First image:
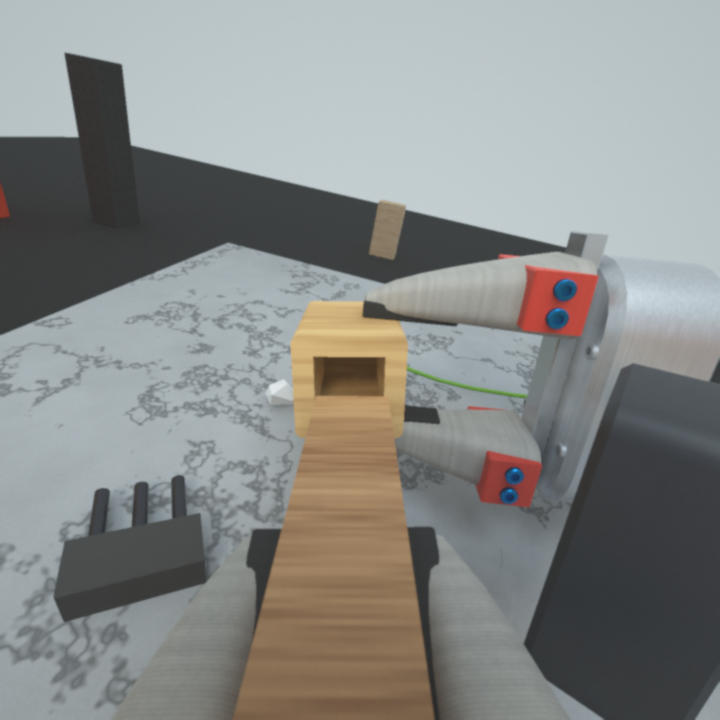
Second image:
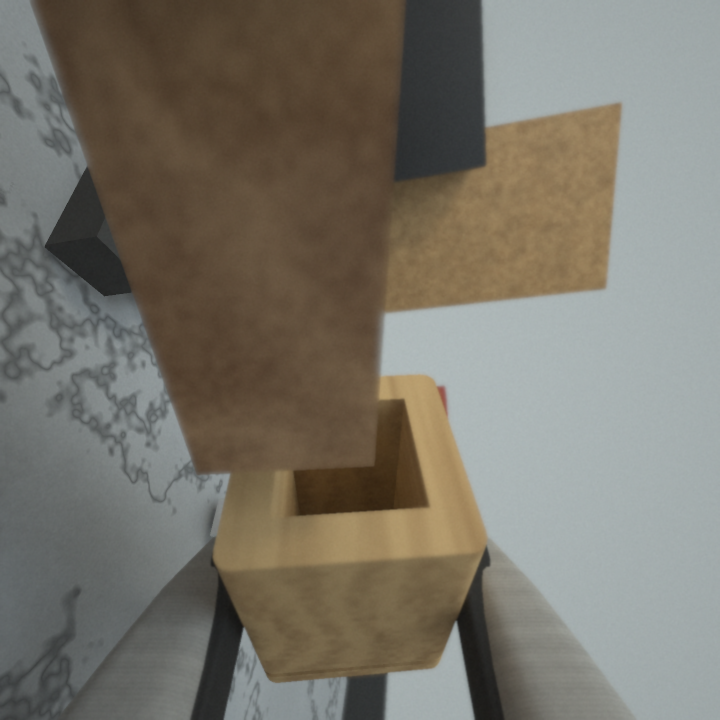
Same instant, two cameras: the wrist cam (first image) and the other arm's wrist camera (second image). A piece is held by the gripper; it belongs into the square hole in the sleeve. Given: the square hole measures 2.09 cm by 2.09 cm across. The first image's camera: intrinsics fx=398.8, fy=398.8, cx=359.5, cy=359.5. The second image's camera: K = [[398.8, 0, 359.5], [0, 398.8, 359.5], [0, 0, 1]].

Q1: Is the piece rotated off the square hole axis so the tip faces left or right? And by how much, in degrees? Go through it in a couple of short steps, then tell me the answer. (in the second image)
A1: Tip at (292, 412)
30 mm back along its center line: (265, 168)
If it were straight, that would be at (258, 170)
The difference has a component of 6.8 px right
At about 11.55 px/mm, that's 6.8 / 11.55 = 0.6 mm
Its rear end leans asin(0.6 / 30) = 1° that way, so its tip points left
=> left, 1 degree
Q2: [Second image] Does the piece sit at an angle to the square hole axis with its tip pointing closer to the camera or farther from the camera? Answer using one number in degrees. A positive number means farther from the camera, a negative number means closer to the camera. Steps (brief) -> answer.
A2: If it were straight, the piece would be seen about 45° from end-on
It's seen about 46° from end-on
Its rear end leans 46 - 45 = 1° farther from the camera, so its tip points closer to the camera
=> -1
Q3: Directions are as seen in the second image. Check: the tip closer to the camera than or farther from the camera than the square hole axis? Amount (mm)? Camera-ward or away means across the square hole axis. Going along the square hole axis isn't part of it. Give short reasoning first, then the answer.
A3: The second image: tip at (292, 412), square hole at (347, 449)
The first image: tip at (352, 426), square hole at (349, 389)
Let g be the gap along the axis, d the offset away from the second image's camera, and s the offset to the right in the second image
s ≈ -7.3 mm
In the second image it looks 5.0 mm out along the axis: 0.64 g + 0.77 d + 0.07 s = 5.0
In the first image it looks 1.1 mm across the axis (right is positive): -1.0 d - 0.08 s = 1.1
Solving: g = 9.2 mm, d = -0.5 mm
=> closer, 0.5 mm
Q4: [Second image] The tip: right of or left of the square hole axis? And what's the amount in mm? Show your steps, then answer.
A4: Tip at (292, 412), square hole at (347, 449)
Gap along the axis ≈ 9.3 mm
Pushed straight in, it lands at (298, 457)
Its miss has a component of 49.3 px left
Scale that way ≈ 6.73 px/mm
Offset = 49.3 / 6.73 = 7.3 mm
=> left, 7.3 mm
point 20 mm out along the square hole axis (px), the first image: (348, 423)
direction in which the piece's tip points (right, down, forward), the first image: [0.01, -0.34, 0.94]
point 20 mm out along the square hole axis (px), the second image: (344, 341)
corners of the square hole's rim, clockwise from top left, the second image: (282, 404), (404, 398), (430, 507), (270, 518)
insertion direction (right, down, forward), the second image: [-0.01, 0.79, 0.61]
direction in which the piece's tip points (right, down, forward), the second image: [-0.02, 0.80, 0.60]
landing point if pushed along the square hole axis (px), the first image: (352, 411)
